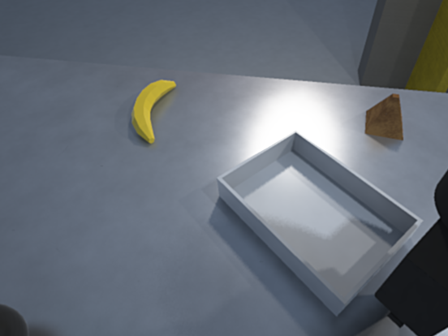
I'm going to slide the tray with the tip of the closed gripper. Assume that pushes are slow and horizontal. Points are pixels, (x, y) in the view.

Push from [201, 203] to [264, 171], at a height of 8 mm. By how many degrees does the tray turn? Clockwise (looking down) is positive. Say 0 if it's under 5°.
30

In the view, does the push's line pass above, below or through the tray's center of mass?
Above it

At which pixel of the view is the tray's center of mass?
[311, 210]

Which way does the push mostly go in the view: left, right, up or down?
right
